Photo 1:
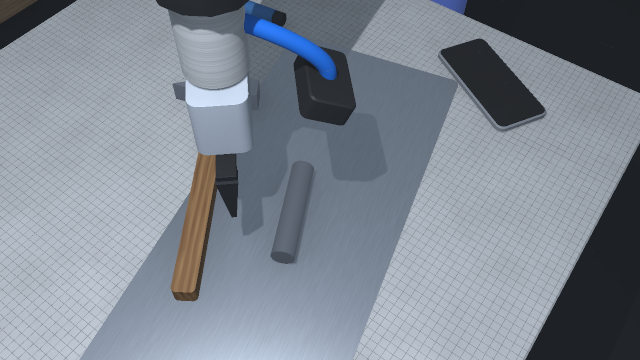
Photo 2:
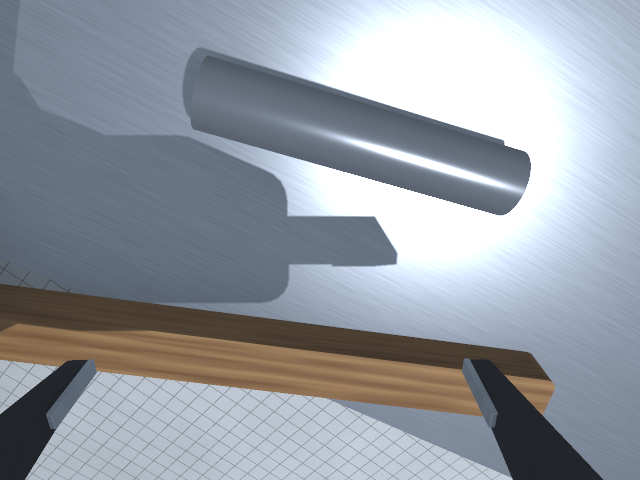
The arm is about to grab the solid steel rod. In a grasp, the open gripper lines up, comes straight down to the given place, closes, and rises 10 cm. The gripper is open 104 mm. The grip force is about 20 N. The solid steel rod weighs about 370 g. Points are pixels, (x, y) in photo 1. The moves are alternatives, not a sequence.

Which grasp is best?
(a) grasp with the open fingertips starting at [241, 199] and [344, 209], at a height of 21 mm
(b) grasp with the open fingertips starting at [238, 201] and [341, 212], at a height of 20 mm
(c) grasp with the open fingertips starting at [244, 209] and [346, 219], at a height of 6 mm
(c)

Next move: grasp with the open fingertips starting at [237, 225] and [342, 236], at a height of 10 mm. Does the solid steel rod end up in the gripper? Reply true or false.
true

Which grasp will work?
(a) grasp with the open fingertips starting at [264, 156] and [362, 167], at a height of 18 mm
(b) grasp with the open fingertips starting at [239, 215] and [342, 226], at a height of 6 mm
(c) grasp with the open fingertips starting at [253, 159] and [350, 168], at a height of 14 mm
(b)

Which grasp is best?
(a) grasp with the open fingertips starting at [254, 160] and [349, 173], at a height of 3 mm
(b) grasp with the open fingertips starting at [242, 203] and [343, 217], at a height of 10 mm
(b)

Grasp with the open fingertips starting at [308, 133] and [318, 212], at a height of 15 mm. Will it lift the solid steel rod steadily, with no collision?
No
